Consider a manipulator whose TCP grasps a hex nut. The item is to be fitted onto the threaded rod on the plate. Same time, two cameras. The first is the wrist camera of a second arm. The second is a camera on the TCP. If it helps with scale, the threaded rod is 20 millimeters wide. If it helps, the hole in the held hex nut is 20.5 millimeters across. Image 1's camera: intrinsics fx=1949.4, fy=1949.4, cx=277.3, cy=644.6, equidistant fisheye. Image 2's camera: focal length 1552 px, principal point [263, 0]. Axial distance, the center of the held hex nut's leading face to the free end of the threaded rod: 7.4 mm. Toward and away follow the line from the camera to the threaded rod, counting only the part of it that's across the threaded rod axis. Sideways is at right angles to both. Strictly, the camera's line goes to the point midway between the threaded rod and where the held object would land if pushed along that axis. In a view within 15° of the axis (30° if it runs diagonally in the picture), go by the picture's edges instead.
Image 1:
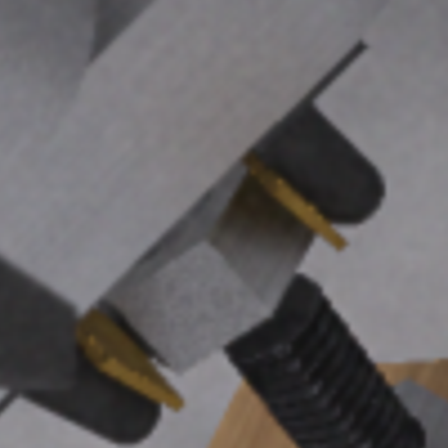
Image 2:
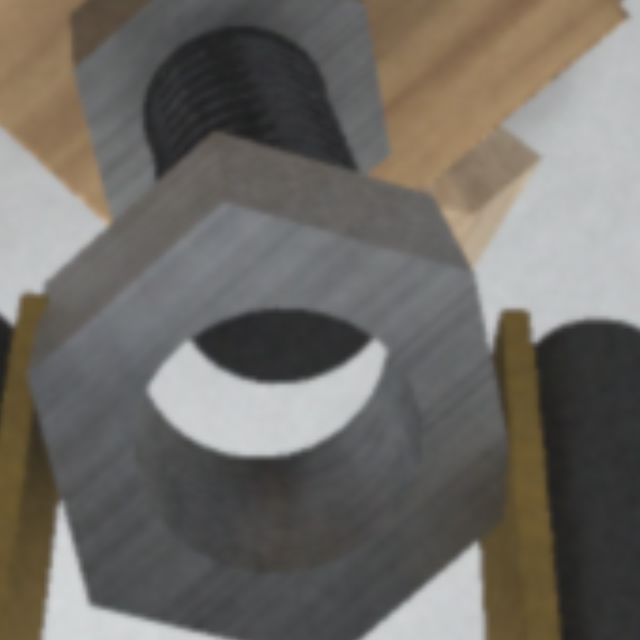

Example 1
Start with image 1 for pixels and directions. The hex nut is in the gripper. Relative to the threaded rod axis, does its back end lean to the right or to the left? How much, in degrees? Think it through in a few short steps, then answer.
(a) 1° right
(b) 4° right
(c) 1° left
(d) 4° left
Leading end at [226, 294]
10 mm back along its center line: [189, 252]
If it were straight, that would be at [194, 252]
The difference has a component of 4.2 px to the left
At about 6.21 px/mm, that's 4.2 / 6.21 = 0.7 mm
Its back end leans asin(0.7 / 10) = 4° that way, so its leading end points to the right
So: d
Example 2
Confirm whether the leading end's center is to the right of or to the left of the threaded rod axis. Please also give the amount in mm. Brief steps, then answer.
Leading end at [226, 294], threaded rod at [266, 313]
Gap along the axis ≈ 7.4 mm
Pushed straight on, it lands at [250, 324]
Its miss has a component of 19.9 px to the left
Scale that way ≈ 6.04 px/mm
Offset = 19.9 / 6.04 = 3.3 mm
So: 3.3 mm left
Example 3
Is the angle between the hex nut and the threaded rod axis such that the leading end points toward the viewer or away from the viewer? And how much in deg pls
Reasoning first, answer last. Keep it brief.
If it were straight, the hex nut would be seen about 58° from end-on
It's seen about 67° from end-on
Its back end leans 67 - 58 = 9° away from the viewer, so its leading end points toward the viewer
So: 9° toward
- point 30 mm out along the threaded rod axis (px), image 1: [169, 186]
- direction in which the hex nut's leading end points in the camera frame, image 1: [0.60, 0.60, 0.53]
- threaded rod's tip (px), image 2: [288, 294]
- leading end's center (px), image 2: [262, 341]
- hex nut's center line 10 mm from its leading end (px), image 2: [271, 397]
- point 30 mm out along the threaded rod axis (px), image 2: [354, 522]
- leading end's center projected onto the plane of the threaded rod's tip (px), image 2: [251, 293]
